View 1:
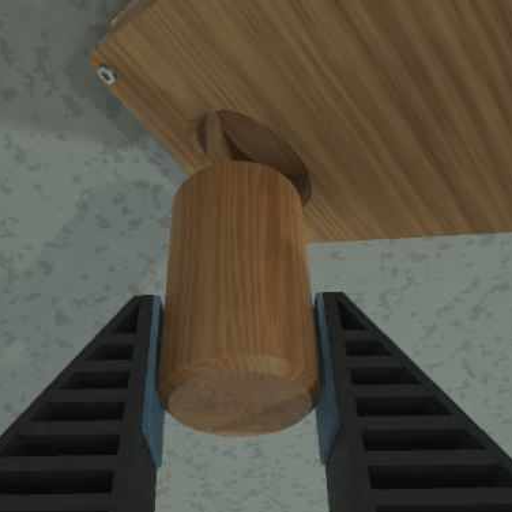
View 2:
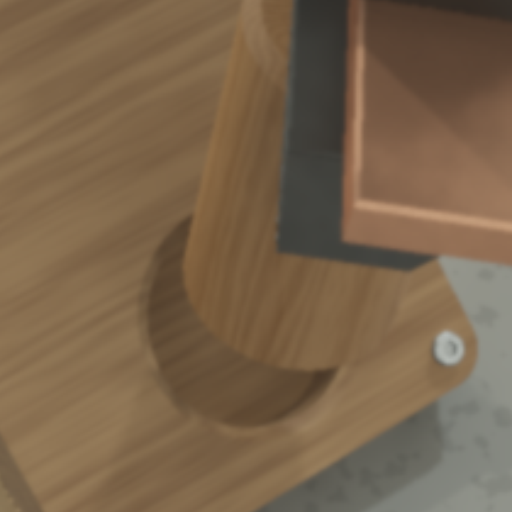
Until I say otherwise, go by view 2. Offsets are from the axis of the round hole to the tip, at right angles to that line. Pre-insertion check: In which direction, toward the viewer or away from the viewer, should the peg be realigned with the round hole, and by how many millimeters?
Toward the viewer, 1.8 mm
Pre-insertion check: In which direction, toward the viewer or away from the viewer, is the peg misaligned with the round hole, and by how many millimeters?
Away from the viewer, 1.8 mm
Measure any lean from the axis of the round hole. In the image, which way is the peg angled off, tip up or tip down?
Tip down
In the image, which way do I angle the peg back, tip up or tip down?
Tip up
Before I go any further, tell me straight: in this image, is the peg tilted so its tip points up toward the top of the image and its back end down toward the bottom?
No
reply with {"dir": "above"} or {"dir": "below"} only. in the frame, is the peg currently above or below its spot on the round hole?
{"dir": "above"}
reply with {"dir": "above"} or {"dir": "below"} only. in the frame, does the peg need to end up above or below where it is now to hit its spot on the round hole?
{"dir": "below"}
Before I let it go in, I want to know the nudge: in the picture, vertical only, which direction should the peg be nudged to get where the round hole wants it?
Down
